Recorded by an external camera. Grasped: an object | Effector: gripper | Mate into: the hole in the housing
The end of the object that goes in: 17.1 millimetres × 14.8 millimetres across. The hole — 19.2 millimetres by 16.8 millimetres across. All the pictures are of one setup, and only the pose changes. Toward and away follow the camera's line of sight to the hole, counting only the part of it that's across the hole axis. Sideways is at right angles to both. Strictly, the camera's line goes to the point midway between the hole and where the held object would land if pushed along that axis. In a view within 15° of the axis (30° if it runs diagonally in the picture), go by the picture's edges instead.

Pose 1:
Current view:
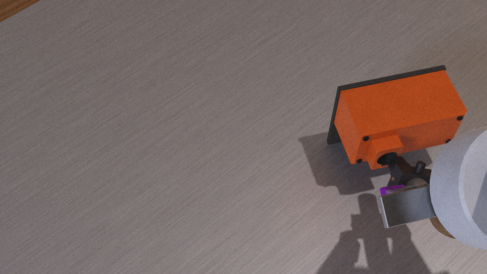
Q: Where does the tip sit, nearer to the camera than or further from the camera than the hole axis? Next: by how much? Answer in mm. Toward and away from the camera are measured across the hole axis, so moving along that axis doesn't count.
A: Further, 2.7 mm
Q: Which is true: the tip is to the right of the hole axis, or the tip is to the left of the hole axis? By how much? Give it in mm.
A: Right, 4.6 mm
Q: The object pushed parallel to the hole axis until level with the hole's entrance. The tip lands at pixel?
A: [393, 157]

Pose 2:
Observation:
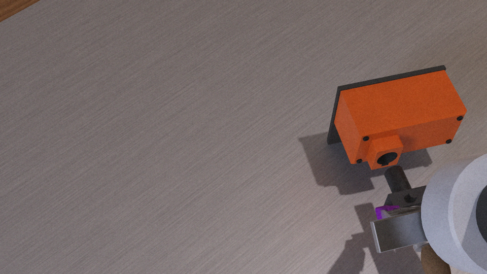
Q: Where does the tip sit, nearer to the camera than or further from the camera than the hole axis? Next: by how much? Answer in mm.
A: 0.0 mm
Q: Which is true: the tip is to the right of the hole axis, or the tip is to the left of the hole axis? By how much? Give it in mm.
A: 0.0 mm
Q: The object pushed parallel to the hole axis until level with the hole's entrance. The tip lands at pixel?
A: [387, 158]

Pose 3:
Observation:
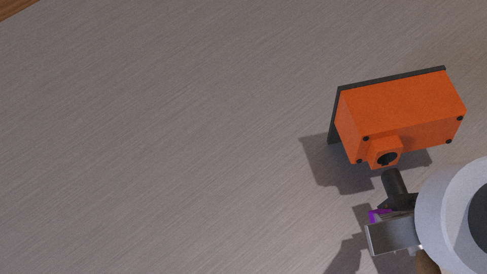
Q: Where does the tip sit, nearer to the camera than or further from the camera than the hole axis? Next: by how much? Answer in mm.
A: Further, 0.3 mm
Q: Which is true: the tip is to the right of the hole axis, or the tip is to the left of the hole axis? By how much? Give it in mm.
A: Left, 2.8 mm
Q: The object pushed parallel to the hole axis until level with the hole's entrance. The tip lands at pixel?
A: [383, 160]

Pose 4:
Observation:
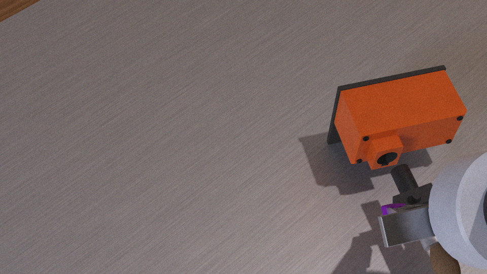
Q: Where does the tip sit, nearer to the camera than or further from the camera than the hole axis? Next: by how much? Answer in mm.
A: Further, 2.5 mm
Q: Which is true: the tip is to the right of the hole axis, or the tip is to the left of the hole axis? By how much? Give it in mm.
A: Right, 4.9 mm
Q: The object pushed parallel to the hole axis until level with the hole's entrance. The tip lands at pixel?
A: [393, 157]

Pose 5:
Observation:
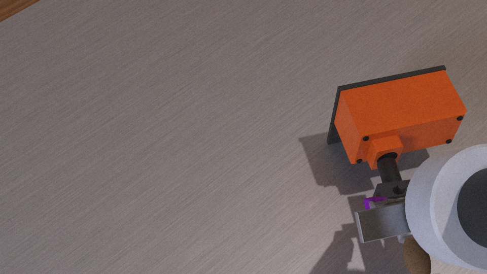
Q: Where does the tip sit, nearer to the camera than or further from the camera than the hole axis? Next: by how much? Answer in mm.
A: Nearer, 0.9 mm
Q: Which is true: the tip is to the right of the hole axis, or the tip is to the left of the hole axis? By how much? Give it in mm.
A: Left, 2.1 mm
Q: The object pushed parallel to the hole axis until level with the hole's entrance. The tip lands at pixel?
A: [384, 158]

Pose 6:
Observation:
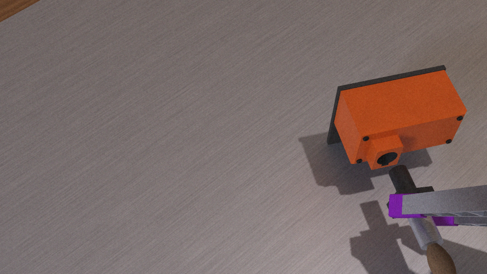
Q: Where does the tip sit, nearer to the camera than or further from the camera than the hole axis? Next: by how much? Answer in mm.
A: Further, 3.7 mm
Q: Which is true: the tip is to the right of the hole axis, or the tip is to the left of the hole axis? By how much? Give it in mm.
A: Right, 3.3 mm
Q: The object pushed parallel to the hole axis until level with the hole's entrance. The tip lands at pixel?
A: [392, 158]

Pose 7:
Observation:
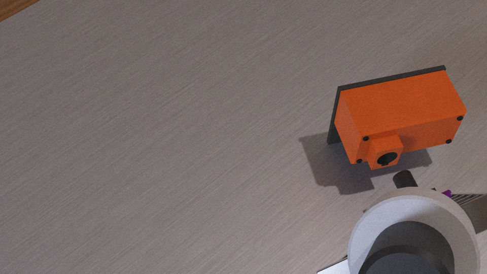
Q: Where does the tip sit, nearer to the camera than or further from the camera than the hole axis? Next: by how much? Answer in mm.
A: Further, 2.8 mm
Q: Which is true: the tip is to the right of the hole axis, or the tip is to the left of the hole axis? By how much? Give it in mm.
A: Right, 4.3 mm
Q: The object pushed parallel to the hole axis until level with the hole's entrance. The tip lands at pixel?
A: [393, 157]

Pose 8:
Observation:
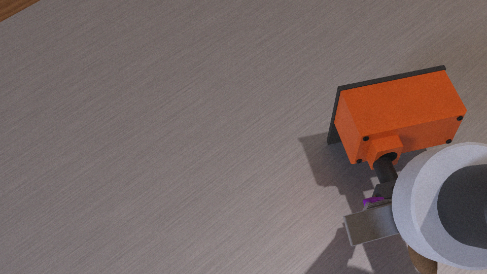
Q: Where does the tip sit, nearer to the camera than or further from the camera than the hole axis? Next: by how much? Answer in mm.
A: Further, 1.4 mm
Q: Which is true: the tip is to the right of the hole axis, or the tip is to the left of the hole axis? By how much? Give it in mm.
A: Left, 5.3 mm
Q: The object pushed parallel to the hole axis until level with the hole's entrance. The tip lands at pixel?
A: [381, 161]
